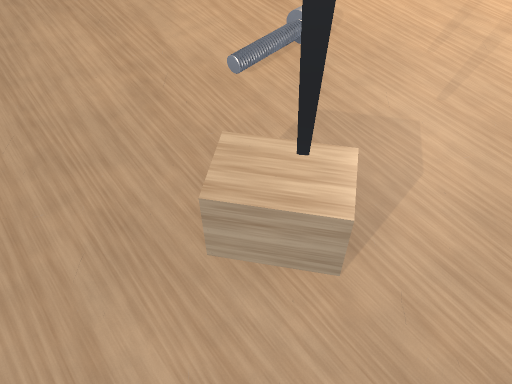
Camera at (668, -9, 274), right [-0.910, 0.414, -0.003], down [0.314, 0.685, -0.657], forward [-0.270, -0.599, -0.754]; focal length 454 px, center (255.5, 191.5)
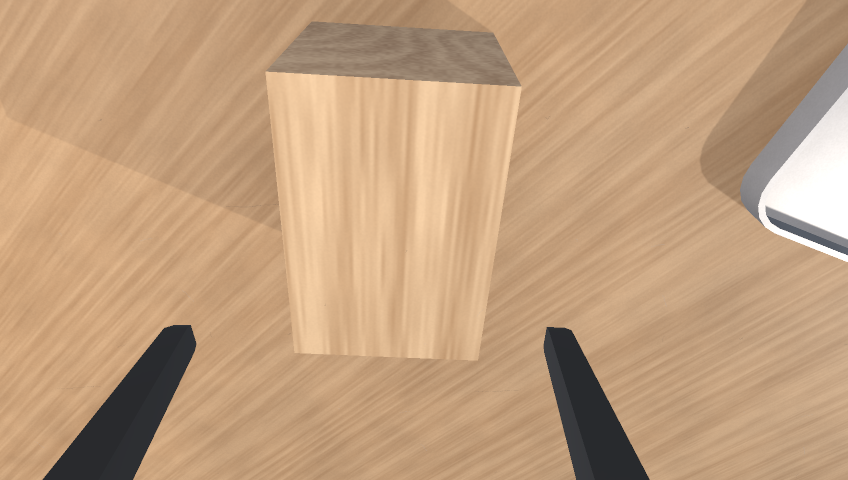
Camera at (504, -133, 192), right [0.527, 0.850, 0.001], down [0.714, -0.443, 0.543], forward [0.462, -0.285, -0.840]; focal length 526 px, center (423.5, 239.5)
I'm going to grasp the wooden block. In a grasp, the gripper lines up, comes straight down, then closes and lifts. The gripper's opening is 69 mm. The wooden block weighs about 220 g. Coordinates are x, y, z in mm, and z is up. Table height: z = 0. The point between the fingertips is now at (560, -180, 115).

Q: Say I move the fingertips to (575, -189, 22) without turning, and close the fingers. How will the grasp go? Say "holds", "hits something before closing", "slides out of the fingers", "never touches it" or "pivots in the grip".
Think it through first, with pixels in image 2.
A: Open fingertips: (300, 194) and (490, 195)
Their height above the table: 22 mm
Way in: clear.
The fingers overlap it by 40 mm from their tips.
Width at the pads: 62 mm
Once gripped, the pads press on it head-on.
Weight: about 220 g
Center of mass: (394, 191), 6 mm horizontally from the middle of where it's gripped
The pads can hold that.
Answer: holds

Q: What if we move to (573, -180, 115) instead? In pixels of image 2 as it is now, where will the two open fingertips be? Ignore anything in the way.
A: (239, 373) and (570, 375)

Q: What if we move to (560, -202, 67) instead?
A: (199, 247) and (441, 249)

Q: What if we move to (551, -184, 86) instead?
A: (199, 232) and (491, 234)

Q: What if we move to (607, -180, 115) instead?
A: (338, 459) and (628, 460)

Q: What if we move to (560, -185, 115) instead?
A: (176, 344) and (522, 346)

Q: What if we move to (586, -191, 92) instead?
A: (268, 352) and (532, 354)
